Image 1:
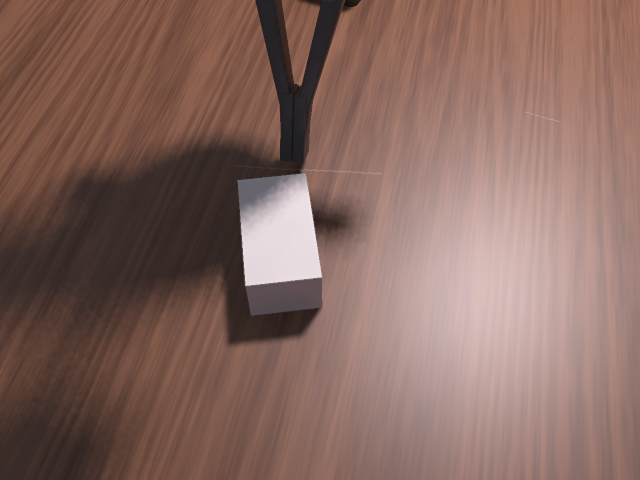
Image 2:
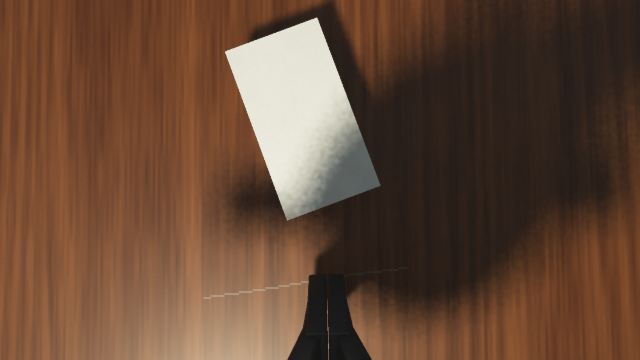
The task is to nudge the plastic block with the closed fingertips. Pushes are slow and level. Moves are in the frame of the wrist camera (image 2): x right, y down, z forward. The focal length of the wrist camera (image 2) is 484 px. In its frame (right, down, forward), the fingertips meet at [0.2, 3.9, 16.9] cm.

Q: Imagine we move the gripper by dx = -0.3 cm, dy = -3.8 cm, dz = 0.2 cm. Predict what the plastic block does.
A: It slides along with almost no turn.

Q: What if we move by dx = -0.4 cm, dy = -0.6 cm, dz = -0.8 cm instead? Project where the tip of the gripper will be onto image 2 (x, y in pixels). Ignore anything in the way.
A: [316, 279]
